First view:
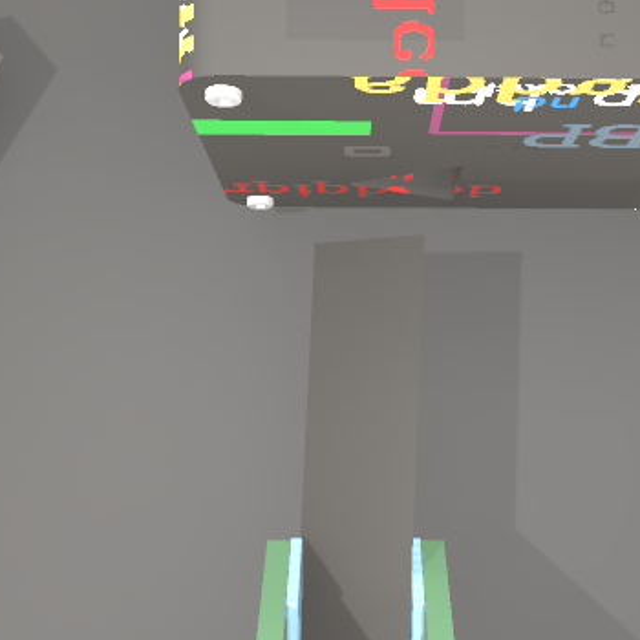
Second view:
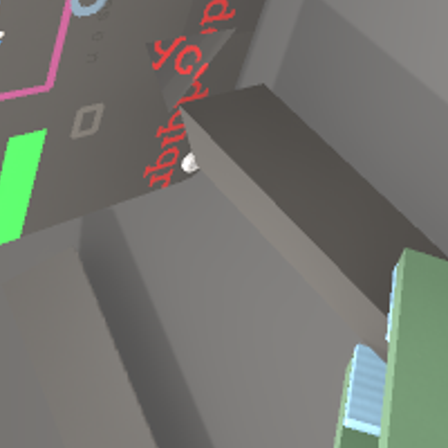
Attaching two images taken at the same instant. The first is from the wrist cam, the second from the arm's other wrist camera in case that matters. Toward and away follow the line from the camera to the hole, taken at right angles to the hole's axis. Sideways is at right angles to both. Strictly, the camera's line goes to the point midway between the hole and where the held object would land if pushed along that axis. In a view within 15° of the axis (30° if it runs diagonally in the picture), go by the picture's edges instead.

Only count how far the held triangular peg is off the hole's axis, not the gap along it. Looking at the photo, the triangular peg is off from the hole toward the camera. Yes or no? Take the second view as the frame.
No
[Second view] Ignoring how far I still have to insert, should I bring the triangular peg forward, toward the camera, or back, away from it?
I should bring it forward.
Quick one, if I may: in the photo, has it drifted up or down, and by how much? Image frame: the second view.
Down, 3.8 mm
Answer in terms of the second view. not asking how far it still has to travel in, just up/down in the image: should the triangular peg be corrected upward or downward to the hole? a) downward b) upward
b
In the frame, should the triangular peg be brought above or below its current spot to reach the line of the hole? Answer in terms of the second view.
Above
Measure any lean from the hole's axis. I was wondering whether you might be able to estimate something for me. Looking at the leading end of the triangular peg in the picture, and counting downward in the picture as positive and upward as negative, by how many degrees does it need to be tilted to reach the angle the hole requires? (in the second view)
+2.0°
